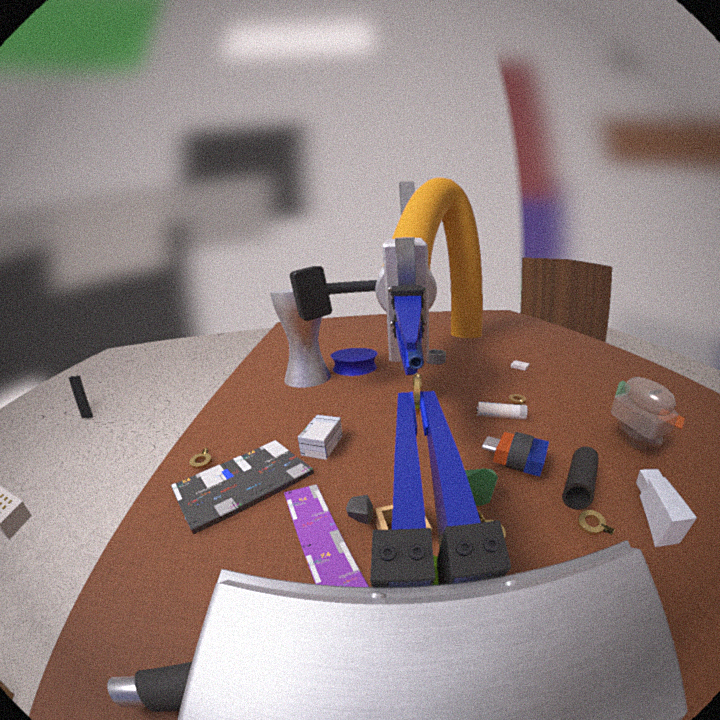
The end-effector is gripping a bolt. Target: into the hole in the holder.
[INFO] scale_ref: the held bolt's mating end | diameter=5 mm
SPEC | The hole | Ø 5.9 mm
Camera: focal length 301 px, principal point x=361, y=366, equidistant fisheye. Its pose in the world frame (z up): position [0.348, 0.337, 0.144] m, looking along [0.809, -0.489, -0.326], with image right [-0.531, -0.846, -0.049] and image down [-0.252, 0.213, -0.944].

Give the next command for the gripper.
Tilt the bolt's rear end 3.0° right and 4.3° closer to the camera, pivoting on its tip. Move the bolt 4.5 mm closer to the camera. Then guide it straight in.

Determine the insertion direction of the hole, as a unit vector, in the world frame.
[0.76, -0.63, 0.16]

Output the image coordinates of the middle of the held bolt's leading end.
x=417, y=376

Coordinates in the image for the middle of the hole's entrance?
x=416, y=362

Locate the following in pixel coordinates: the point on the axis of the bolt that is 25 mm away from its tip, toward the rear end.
x=416, y=404

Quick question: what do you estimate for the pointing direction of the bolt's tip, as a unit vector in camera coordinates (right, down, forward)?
[0.16, -0.55, 0.82]

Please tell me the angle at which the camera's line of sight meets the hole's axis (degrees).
28.0°

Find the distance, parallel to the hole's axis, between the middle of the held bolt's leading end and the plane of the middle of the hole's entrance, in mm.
8.6 mm

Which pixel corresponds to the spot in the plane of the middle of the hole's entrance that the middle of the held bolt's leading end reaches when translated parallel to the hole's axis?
x=416, y=369

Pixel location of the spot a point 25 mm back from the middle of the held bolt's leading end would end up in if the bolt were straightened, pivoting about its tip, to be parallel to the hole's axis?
x=419, y=401
